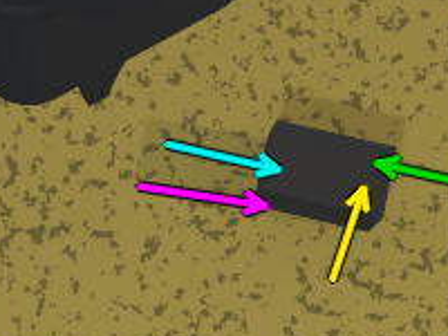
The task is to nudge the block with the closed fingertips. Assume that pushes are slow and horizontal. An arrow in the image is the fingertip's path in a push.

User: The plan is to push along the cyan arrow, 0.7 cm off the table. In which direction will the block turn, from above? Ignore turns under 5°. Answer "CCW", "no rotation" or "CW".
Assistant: no rotation
